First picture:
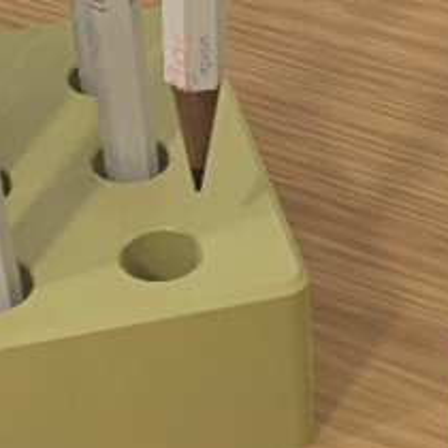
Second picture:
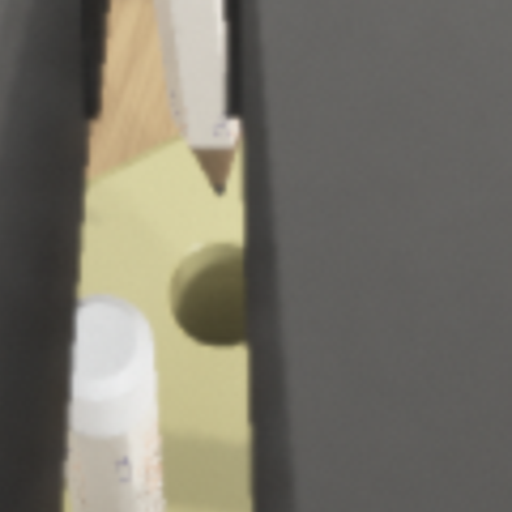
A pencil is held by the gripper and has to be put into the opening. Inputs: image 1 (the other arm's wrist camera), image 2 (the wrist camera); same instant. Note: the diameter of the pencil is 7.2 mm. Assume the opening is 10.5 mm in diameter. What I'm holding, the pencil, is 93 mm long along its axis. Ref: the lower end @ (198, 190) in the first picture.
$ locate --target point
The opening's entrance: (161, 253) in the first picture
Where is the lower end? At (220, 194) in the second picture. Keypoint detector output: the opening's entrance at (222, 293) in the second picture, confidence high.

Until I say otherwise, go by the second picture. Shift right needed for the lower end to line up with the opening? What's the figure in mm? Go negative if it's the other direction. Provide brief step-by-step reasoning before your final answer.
Lower end at (220, 194), opening at (222, 293)
Gap along the axis ≈ 10.4 mm
Pushed straight in, it lands at (220, 237)
Its miss has a component of 2.3 px left
Scale that way ≈ 10.31 px/mm
Offset = 2.3 / 10.31 = 0.2 mm
Answer: 0.2
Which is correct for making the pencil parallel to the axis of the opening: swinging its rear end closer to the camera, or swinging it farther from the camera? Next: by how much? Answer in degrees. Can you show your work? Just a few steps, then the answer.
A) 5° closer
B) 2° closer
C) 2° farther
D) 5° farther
If it were straight, the pencil would be seen about 24° from end-on
It's seen about 26° from end-on
Its rear end leans 26 - 24 = 2° farther from the camera, so its lower end points closer to the camera
Answer: B
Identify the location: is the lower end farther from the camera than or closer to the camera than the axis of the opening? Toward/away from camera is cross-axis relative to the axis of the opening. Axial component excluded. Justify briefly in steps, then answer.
The second picture: lower end at (220, 194), opening at (222, 293)
The first picture: lower end at (198, 190), opening at (161, 253)
Let g be the gap along the axis, d the offset away from the second picture's camera, and s the offset to the right in the second picture
s ≈ -0.2 mm
In the second picture it looks 9.1 mm out along the axis: 0.37 g + 0.93 d = 9.1
In the first picture it looks 7.0 mm out along the axis: 0.79 g - 0.23 d - 0.56 s = 7.0
Solving: g = 10.4 mm, d = 5.7 mm
Answer: Farther
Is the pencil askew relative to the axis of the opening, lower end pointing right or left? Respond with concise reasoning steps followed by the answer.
Lower end at (220, 194)
30 mm back along its center line: (201, 32)
If it were straight, that would be at (219, 46)
The difference has a component of 18.7 px left
At about 11.94 px/mm, that's 18.7 / 11.94 = 1.6 mm
Its rear end leans asin(1.6 / 30) = 3° that way, so its lower end points right
Answer: Right
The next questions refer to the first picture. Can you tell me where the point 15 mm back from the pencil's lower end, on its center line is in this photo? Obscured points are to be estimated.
(195, 79)
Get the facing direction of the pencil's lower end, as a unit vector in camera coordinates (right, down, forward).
[-0.02, 0.71, 0.70]
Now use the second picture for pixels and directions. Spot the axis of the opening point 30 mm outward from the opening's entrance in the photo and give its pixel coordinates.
(222, 161)
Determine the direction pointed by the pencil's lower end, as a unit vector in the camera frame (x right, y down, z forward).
[0.06, 0.62, 0.78]
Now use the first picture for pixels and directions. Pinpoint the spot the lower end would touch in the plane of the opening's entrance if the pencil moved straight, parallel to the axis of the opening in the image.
(204, 258)
